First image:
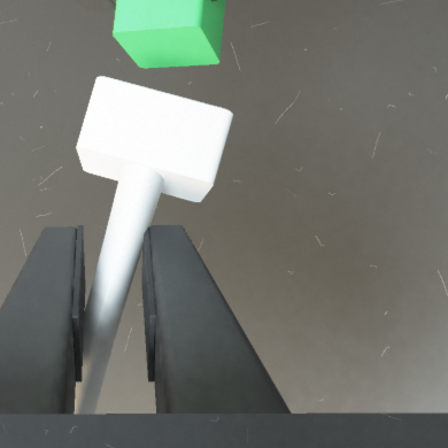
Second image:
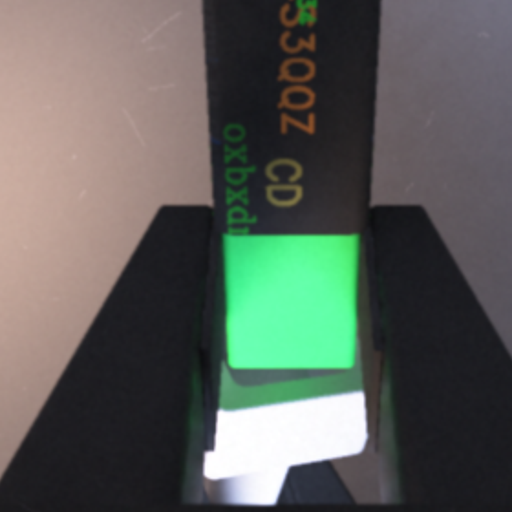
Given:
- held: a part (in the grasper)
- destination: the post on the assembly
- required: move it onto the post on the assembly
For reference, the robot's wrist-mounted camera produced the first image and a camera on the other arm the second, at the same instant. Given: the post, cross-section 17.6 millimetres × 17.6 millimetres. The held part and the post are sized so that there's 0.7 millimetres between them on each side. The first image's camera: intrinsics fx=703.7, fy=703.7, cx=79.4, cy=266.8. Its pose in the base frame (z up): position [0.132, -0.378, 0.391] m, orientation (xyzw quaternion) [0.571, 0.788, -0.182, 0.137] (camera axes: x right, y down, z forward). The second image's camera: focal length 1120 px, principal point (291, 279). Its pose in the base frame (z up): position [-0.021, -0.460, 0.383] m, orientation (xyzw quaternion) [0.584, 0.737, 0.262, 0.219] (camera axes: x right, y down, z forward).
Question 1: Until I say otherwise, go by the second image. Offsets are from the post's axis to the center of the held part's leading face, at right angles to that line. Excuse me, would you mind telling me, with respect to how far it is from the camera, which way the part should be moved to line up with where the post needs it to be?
Nearer the camera
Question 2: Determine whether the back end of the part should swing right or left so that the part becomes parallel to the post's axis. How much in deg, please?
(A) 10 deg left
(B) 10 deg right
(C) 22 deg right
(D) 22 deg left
B
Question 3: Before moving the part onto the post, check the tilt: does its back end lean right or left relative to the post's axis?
Left
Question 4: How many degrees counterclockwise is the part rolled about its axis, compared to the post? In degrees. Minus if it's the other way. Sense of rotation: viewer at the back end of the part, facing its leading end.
-21
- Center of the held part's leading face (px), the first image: (161, 111)
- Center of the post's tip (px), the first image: (167, 48)
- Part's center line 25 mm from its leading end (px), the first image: (128, 224)
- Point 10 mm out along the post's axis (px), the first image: (162, 96)
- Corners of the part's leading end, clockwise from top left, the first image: (96, 73), (235, 110), (216, 142), (101, 111)
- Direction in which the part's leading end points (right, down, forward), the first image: [0.28, -0.96, 0.02]
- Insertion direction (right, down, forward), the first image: [0.12, -0.99, 0.10]
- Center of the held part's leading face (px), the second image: (273, 337)
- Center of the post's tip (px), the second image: (291, 325)
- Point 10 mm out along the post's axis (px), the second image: (291, 375)
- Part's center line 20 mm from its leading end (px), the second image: (253, 424)
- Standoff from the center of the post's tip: 10 mm
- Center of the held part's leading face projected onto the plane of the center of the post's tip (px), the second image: (273, 288)
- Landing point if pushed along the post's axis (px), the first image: (166, 66)
